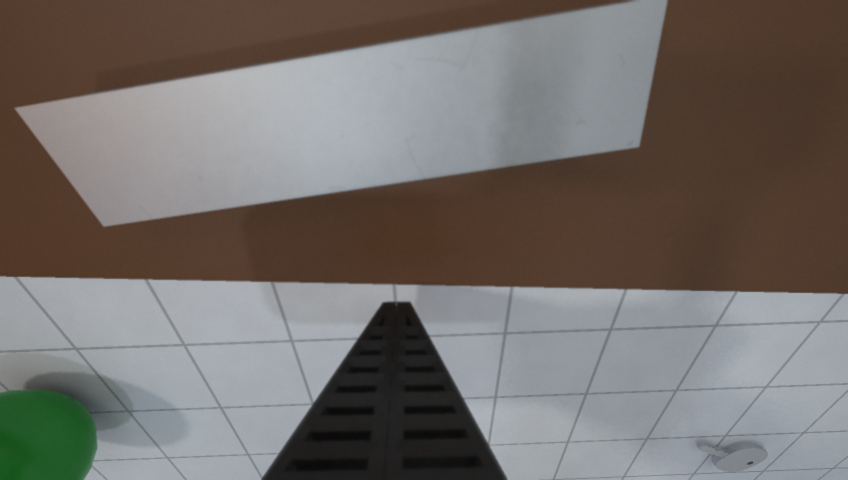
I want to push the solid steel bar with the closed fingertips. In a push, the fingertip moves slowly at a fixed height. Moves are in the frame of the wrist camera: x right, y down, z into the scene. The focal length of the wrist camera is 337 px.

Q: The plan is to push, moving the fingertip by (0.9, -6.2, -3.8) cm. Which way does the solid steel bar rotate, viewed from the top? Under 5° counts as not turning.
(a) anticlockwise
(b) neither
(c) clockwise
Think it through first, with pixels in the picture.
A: The push goes from (397, 313) to (423, 88).
In the picture, it goes mostly up.
The center of mass is at (350, 117). Projected to the push's height, it's at (347, 122).
The push's line passes right of the center of mass.
Pushing up, right of the center of mass, turns it counterclockwise.
Answer: a

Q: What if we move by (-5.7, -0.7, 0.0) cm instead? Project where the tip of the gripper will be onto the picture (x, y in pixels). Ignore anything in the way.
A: (235, 293)

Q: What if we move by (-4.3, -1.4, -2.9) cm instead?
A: (226, 282)
